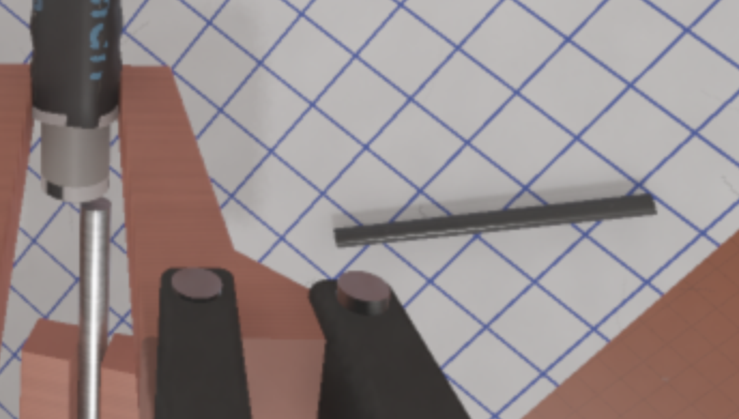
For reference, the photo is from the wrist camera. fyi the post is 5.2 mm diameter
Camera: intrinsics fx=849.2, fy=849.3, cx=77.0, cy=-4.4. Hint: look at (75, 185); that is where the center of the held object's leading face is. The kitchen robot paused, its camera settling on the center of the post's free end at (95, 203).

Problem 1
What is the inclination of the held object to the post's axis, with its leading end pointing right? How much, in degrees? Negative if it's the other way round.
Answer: 0
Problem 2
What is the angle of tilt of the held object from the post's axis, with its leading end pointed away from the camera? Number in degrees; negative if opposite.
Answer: +2
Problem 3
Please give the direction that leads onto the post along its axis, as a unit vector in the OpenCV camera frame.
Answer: [-0.01, 0.97, 0.25]
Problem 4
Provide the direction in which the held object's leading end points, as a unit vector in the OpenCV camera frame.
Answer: [-0.01, 0.96, 0.29]
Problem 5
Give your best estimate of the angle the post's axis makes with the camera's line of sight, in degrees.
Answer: 62
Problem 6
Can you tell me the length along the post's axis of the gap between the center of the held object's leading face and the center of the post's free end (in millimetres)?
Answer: 3
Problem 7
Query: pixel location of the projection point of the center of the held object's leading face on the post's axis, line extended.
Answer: (95, 187)
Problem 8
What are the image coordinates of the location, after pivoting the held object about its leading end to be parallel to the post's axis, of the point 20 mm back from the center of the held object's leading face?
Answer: (76, 68)
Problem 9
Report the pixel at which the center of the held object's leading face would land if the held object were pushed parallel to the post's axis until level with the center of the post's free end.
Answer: (75, 201)
